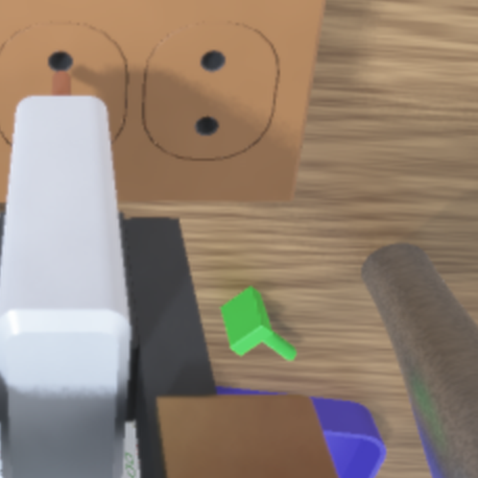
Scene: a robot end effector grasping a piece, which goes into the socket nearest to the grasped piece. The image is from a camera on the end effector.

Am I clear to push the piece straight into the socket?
Yes. It's lined up and straight, so guide it straight in.
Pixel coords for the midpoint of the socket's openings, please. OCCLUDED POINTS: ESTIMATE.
(60, 94)
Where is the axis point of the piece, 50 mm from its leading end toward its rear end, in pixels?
(61, 323)
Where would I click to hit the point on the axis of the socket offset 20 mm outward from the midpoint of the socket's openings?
(60, 155)
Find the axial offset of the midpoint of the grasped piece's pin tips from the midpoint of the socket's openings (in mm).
5.8 mm
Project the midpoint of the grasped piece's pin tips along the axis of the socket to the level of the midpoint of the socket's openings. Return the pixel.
(61, 95)
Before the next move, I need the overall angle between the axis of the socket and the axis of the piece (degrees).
0°
